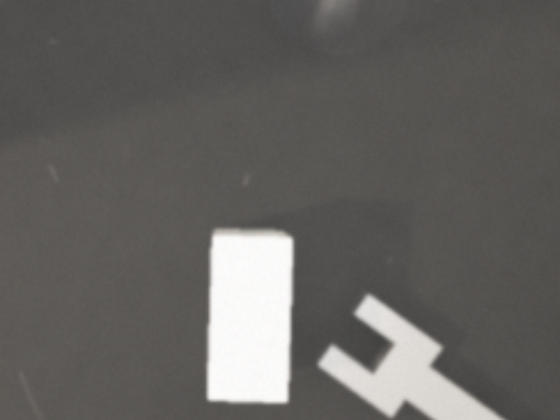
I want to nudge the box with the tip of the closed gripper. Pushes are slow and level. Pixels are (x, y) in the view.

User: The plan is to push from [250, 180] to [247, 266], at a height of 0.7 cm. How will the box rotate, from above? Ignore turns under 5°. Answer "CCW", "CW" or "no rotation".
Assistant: no rotation

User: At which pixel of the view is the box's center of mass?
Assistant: [248, 308]

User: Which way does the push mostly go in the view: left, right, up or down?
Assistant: down
